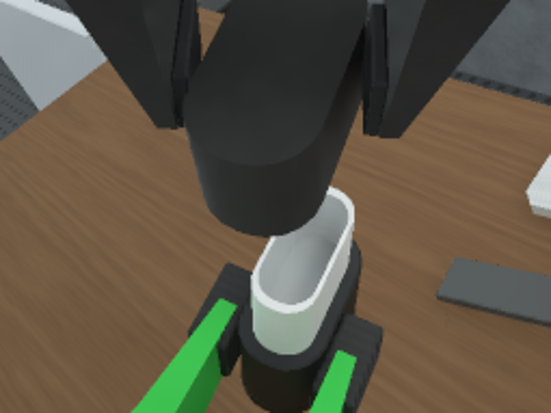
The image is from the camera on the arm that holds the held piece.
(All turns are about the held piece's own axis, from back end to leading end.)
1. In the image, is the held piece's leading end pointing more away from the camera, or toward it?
Away

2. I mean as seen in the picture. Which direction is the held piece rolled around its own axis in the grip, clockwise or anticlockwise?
Clockwise
